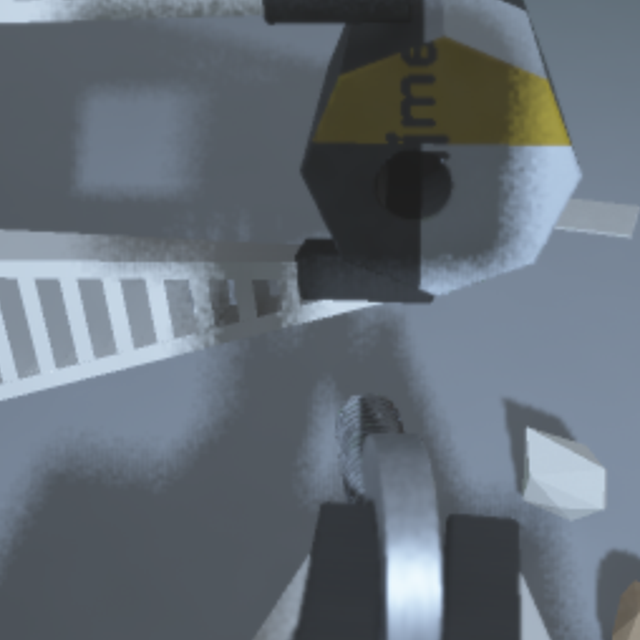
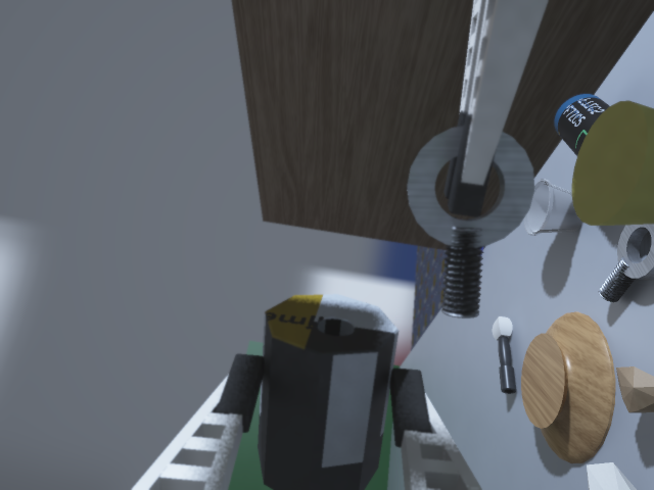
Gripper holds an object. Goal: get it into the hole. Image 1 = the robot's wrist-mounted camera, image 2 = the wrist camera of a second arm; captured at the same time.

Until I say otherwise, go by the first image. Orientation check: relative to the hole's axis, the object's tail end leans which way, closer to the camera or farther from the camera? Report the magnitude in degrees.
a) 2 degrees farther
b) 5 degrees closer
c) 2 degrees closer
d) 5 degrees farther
b

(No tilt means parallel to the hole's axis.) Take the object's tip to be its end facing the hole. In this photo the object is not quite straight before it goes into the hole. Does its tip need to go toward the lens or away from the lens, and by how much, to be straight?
Toward the lens, 5°

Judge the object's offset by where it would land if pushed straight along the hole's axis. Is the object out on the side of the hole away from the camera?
Yes

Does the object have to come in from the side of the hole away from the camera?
Yes

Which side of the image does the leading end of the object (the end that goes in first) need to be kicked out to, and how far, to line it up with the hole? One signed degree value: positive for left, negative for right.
-9°

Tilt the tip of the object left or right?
Right

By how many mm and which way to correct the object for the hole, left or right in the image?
4.8 mm right

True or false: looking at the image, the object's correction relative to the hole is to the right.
True
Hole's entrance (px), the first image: [414, 186]
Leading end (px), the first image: [367, 420]
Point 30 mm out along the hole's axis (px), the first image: [411, 286]
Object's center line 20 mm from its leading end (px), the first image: [383, 498]
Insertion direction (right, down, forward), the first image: [0.00, -0.44, 0.90]
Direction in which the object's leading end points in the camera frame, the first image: [-0.16, -0.35, 0.92]
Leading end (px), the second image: [460, 313]
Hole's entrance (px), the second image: [335, 326]
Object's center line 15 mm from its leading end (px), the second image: [463, 257]
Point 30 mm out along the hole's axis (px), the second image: [346, 228]
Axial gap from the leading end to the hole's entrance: 12.1 mm
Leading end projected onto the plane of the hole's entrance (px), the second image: [452, 353]
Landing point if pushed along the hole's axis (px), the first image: [370, 375]
